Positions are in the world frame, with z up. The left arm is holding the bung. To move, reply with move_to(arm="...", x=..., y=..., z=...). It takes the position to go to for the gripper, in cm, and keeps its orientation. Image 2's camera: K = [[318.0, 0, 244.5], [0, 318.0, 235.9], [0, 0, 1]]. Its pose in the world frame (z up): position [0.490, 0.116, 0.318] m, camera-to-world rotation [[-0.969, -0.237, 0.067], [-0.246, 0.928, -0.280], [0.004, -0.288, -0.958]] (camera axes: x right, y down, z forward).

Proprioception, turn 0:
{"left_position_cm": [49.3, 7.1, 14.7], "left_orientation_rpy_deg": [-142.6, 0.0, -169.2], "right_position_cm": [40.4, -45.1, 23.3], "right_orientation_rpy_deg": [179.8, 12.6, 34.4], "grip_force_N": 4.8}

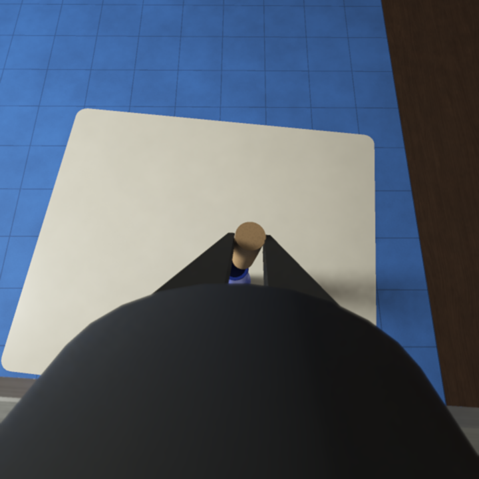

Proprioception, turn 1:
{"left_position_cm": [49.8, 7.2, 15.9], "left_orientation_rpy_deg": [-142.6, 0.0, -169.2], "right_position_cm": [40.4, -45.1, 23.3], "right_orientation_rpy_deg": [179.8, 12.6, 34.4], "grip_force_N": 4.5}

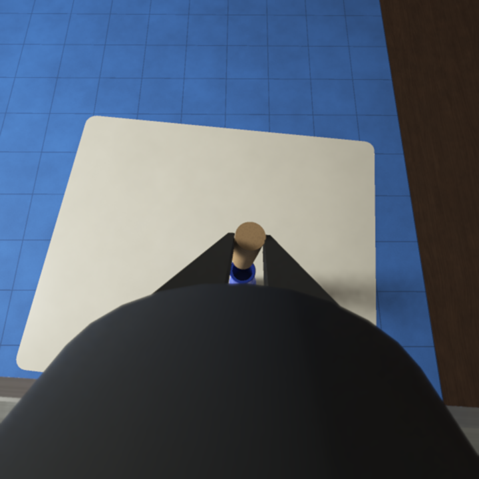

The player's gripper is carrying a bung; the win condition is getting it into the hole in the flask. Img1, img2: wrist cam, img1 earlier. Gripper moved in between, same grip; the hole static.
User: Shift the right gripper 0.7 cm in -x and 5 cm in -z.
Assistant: move_to(arm="right", x=39.7, y=-45.1, z=18.3)
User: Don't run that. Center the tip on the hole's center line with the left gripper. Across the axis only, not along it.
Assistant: move_to(arm="left", x=49.8, y=7.3, z=15.9)
